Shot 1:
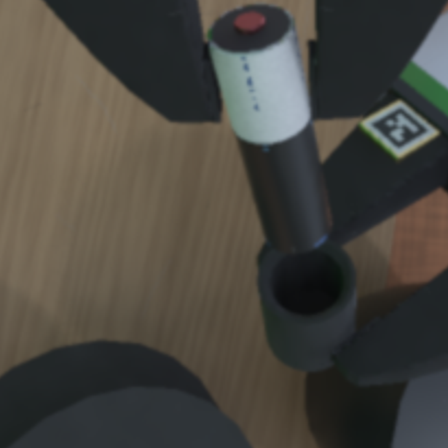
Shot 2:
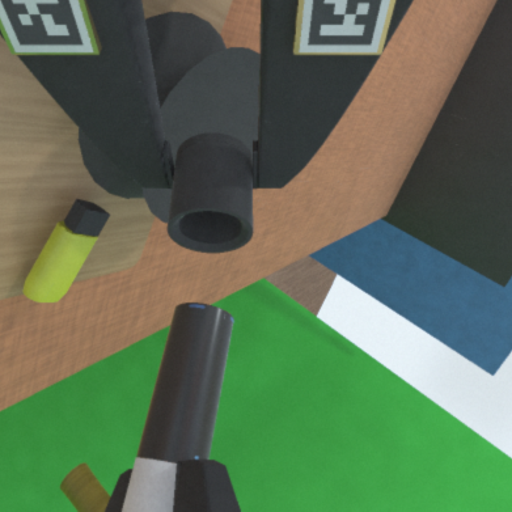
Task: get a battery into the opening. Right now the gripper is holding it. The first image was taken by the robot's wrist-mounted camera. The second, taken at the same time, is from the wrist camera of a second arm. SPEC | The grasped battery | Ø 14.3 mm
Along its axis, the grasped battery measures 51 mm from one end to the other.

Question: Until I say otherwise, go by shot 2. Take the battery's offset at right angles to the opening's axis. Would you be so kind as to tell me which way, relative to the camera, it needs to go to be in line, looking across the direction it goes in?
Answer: Toward the camera

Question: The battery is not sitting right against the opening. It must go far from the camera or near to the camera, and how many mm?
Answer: Near to the camera, by 1 mm.

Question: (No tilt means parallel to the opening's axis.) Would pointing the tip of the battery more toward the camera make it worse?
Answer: Yes

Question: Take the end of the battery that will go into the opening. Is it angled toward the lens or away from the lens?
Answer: Toward the lens

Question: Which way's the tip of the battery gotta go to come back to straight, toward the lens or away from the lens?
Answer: Away

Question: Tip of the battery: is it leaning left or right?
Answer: Right.
